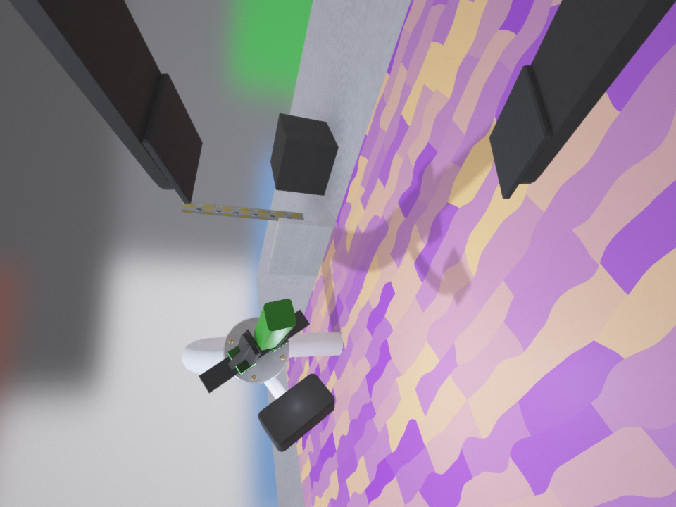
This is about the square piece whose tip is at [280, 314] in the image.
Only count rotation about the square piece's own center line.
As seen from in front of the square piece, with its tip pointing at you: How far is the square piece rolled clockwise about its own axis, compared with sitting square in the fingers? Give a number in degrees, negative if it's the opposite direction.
+21

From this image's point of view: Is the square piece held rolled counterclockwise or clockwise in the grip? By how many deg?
Clockwise, 21 degrees

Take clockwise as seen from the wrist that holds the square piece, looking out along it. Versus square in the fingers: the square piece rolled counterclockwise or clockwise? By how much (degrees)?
Counterclockwise, 21 degrees
